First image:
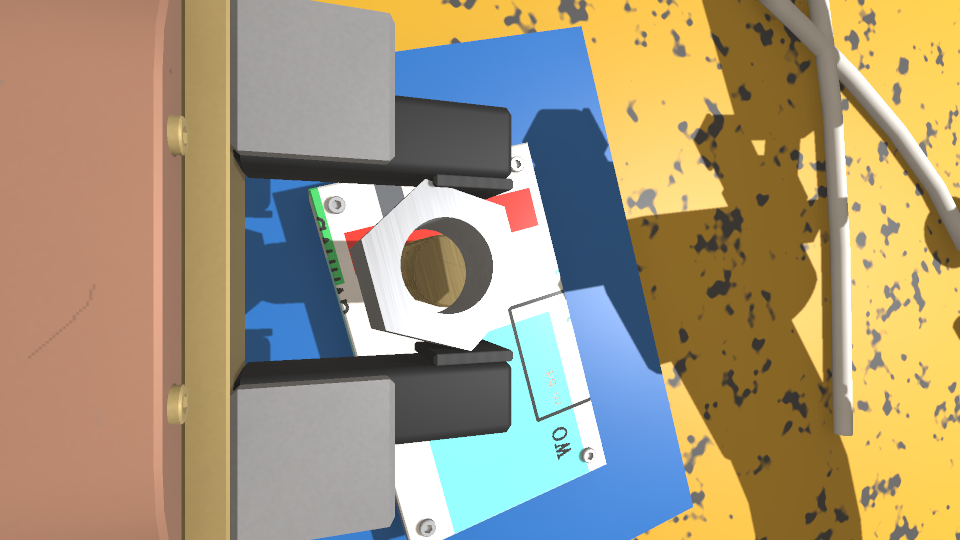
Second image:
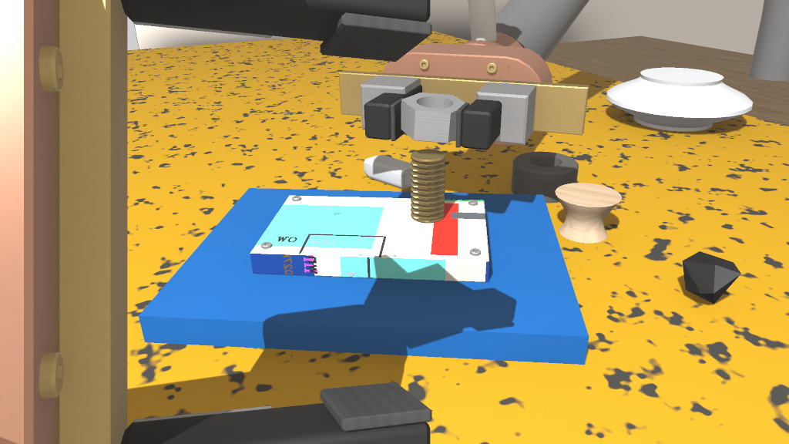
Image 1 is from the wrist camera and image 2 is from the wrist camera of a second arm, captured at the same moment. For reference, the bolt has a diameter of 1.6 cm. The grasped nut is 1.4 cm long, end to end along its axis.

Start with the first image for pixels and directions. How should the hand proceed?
Tilt the grasped nut's rear end 3° left and 5° toward the bottom of the picture, pivoting on its leading end. Shift the grasped nut 7.1 mm right. Then push it straight on.
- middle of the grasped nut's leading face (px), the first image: (426, 271)
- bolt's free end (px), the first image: (450, 270)
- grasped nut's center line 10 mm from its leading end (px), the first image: (441, 267)
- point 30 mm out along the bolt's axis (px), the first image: (503, 270)
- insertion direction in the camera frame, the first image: [-0.33, 0.00, 0.94]
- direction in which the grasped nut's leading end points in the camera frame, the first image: [-0.37, 0.08, 0.93]
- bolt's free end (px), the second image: (428, 154)
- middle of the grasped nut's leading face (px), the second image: (432, 131)
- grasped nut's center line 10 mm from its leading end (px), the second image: (434, 110)
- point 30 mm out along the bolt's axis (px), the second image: (428, 86)
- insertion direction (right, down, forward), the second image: [0.02, 0.90, 0.43]
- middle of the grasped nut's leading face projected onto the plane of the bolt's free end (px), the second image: (432, 149)
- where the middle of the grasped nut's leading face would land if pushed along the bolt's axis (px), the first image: (416, 271)
